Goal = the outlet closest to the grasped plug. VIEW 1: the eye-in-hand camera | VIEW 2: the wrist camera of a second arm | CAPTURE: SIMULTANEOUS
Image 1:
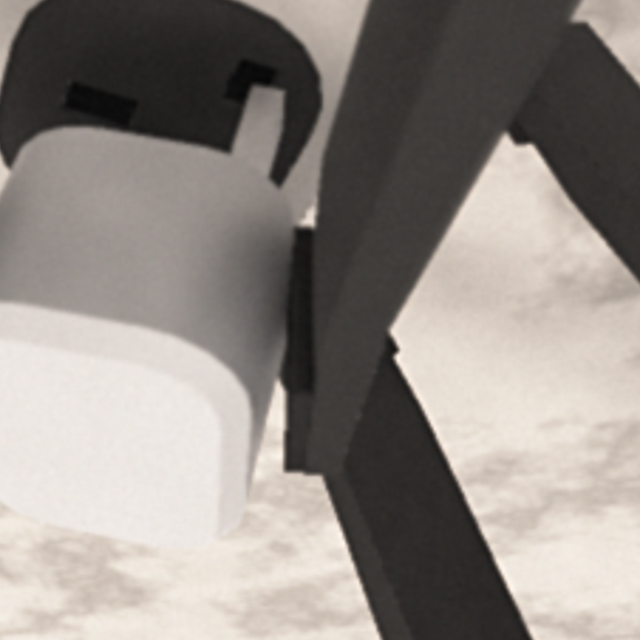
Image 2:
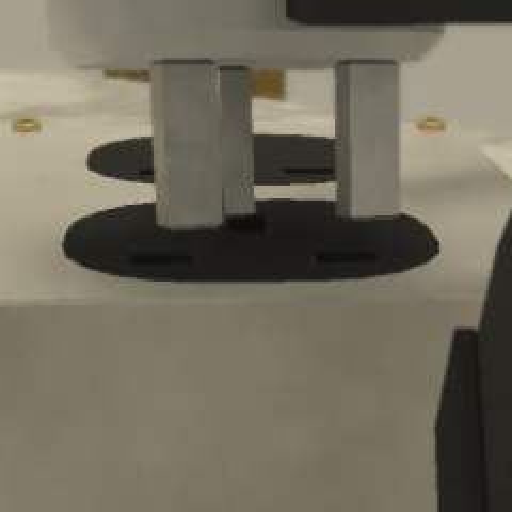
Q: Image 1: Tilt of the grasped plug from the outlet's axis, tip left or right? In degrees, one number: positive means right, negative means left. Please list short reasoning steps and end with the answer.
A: Tip at (195, 156)
30 mm back along its center line: (136, 327)
If it were straight, that would be at (179, 338)
The difference has a component of 44.3 px left
At about 8.39 px/mm, that's 44.3 / 8.39 = 5.3 mm
Its back end leans asin(5.3 / 30) = 10° that way, so its tip points right
Final answer: +10

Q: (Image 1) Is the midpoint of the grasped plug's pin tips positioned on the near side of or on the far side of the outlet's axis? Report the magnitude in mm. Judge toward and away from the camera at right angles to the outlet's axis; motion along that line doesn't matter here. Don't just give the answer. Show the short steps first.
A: Image 1: tip at (195, 156), outlet at (154, 122)
Image 2: tip at (250, 219), outlet at (251, 236)
Let g be the gap along the axis, d the offset away from image 1's camera, and s the offset to the right in image 1
s ≈ 5.9 mm
In image 1 it looks 3.7 mm out along the axis: 0.71 g + 0.71 d - 0.02 s = 3.7
In image 2 it looks 2.0 mm out along the axis: 0.97 g - 0.07 d - 0.24 s = 2.0
Solving: g = 3.6 mm, d = 1.7 mm
Final answer: far side, 1.7 mm

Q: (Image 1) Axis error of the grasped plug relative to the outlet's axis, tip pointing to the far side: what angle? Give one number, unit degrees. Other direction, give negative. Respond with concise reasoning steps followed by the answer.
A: If it were straight, the grasped plug would be seen about 46° from end-on
It's seen about 45° from end-on
Its back end leans 46 - 45 = 1° to the near side, so its tip points to the far side
Final answer: +1

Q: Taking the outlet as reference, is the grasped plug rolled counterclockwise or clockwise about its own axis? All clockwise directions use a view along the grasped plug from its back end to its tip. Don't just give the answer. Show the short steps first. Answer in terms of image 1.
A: Across its tip, its midline runs from (112, 141) to (278, 171)
Matched to the outlet, that would run from (115, 121) to (272, 190)
So it's rolled about 19° counterclockwise
Final answer: counterclockwise

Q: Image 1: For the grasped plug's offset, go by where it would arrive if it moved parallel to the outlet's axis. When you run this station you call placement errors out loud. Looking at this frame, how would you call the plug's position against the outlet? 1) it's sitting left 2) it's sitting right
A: 2

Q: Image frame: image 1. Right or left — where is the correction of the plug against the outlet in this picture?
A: Left
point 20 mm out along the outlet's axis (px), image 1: (141, 236)
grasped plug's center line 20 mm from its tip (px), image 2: (245, 44)
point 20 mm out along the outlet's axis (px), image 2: (250, 70)
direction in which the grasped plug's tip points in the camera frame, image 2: [0.02, 0.97, 0.26]
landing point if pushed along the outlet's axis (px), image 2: (250, 248)
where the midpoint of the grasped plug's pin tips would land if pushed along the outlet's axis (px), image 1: (196, 137)
